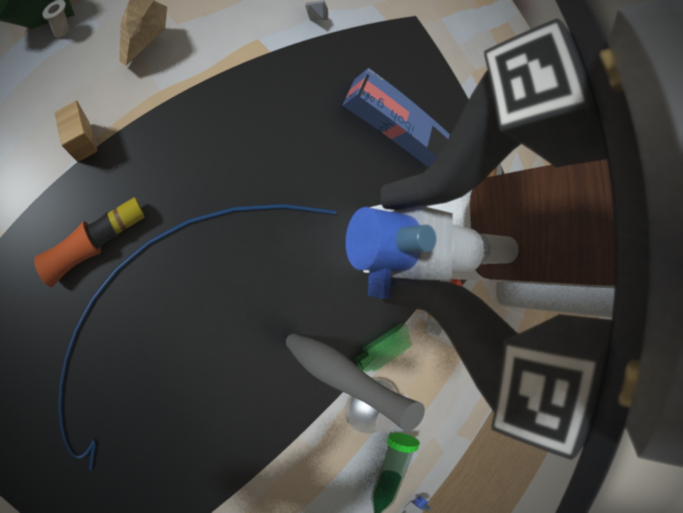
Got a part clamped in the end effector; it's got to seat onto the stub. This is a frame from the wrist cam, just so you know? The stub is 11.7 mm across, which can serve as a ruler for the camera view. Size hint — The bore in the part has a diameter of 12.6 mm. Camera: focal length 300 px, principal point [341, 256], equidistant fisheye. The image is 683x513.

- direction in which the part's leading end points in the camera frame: [0.86, 0.06, 0.50]
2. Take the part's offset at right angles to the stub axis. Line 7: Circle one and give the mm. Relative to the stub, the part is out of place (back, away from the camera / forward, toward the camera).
Forward, toward the camera, 1.4 mm
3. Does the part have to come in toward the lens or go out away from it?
out
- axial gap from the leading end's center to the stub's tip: 10.0 mm
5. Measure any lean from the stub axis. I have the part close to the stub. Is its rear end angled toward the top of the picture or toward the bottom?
Top
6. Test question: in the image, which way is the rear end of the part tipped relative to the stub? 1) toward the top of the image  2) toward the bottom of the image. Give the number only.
1
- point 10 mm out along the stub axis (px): [462, 248]
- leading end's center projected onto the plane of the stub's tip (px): [481, 251]
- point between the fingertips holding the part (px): [392, 243]
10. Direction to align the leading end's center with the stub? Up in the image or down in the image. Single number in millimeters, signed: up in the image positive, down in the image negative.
0.8
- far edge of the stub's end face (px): [466, 248]
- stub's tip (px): [478, 248]
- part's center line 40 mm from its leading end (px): [377, 240]
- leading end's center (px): [466, 250]
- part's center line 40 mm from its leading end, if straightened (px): [377, 248]
